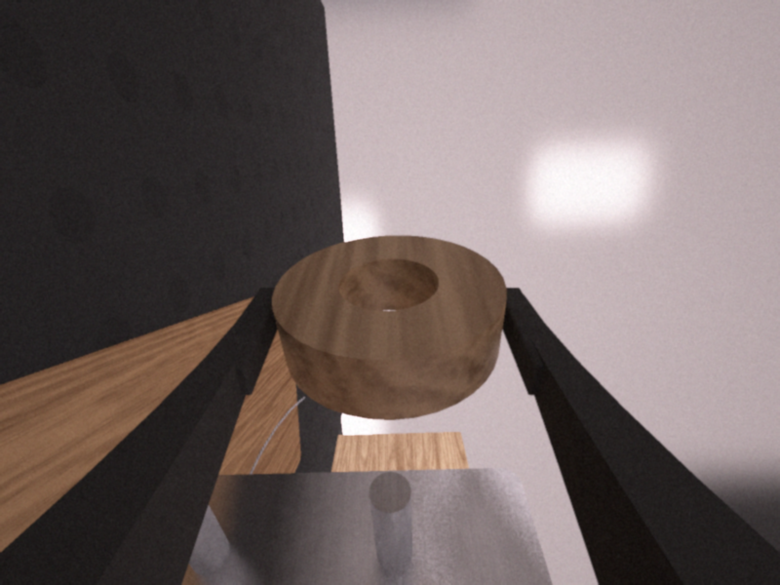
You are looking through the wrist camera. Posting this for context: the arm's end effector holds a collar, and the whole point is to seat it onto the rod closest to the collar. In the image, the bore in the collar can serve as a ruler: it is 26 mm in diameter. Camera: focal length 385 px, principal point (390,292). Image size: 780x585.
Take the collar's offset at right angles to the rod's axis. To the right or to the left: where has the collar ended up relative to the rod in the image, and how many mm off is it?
To the right, 4 mm
